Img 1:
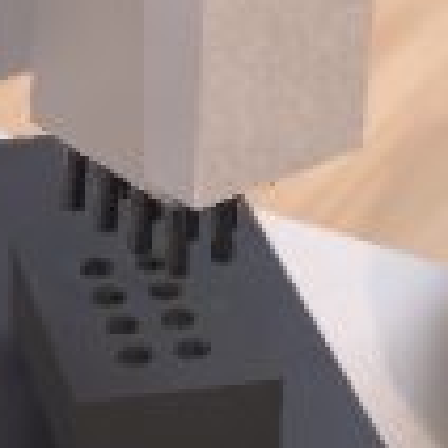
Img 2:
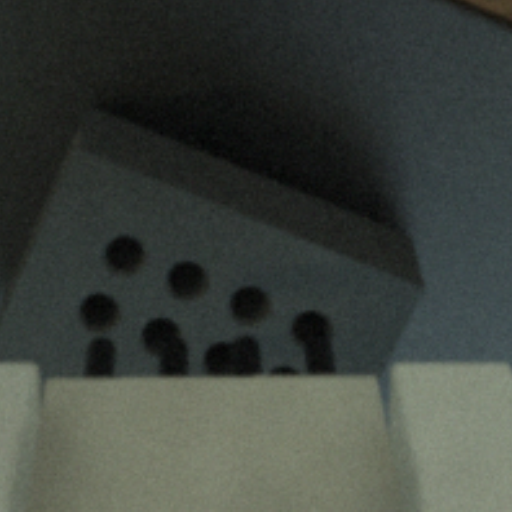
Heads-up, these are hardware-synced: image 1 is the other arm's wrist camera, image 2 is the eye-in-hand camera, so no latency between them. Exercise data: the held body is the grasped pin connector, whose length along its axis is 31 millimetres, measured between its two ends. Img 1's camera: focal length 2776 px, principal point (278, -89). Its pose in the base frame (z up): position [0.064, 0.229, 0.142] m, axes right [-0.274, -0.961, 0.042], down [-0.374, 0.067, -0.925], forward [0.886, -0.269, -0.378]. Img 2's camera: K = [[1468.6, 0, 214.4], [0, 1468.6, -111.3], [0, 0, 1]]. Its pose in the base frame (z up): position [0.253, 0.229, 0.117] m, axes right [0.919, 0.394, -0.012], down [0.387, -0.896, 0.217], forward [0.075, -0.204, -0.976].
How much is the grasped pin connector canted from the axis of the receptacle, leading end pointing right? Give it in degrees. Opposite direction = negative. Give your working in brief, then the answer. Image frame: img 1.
Leading end at (146, 232)
10 mm back along its center line: (152, 128)
If it were straight, that would be at (149, 131)
The difference has a component of 3.4 px right
At about 11.52 px/mm, that's 3.4 / 11.52 = 0.3 mm
Its rear end leans asin(0.3 / 10) = 2° that way, so its leading end points left
So: -2

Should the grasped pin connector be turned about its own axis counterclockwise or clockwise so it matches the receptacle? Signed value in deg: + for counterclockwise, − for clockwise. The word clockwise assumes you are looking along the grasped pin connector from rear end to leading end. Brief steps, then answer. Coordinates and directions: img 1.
Across its leading end, its midline runs from (115, 241) to (177, 224)
Matched to the receptacle, that would run from (108, 234) to (184, 230)
So it's rolled about 23° counterclockwise
So: -23

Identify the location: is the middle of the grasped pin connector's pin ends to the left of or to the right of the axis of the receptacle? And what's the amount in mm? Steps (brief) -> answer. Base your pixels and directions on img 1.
Leading end at (146, 232), receptacle at (141, 306)
Gap along the axis ≈ 7.1 mm
Pushed straight in, it lands at (144, 302)
Its miss has a component of 2.5 px right
Scale that way ≈ 11.25 px/mm
Offset = 2.5 / 11.25 = 0.2 mm
So: 0.2 mm right

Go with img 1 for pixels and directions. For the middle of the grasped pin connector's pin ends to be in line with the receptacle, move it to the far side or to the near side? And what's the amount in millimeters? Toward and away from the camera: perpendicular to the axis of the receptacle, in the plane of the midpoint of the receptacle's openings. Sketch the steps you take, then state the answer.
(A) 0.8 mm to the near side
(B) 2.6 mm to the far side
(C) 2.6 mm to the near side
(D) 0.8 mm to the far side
Img 1: leading end at (146, 232), receptacle at (141, 306)
Img 2: leading end at (209, 379), receptacle at (205, 320)
Let g be the gap along the axis, d the offset away from img 1's camera, and s the offset to the right in img 1
s ≈ 0.2 mm
In img 1 it looks 6.5 mm out along the axis: 0.86 g + 0.51 d = 6.5
In img 2 it looks 0.5 mm across the axis (right is positive): 0.82 d - 0.58 s = 0.5
Solving: g = 7.1 mm, d = 0.8 mm
So: A

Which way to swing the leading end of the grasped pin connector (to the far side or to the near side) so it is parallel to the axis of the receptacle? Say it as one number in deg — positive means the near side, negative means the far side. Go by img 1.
-3

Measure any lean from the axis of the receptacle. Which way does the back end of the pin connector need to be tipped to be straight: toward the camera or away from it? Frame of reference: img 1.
The back end needs to be tipped toward the camera.

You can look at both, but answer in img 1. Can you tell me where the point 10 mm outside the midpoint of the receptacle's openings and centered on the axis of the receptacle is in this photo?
(144, 207)

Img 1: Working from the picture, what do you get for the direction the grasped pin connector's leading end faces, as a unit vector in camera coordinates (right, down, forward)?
[-0.07, 0.94, 0.32]

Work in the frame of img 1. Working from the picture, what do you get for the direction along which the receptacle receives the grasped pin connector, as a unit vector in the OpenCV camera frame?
[-0.04, 0.92, 0.38]

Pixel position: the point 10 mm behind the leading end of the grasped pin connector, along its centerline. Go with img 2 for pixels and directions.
(211, 471)

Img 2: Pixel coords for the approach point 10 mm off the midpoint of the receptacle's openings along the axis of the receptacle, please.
(202, 393)

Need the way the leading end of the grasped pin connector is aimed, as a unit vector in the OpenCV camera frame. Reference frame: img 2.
[-0.02, -0.27, 0.96]

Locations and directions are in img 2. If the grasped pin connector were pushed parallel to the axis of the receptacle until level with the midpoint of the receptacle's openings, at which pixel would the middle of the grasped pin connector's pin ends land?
(211, 328)
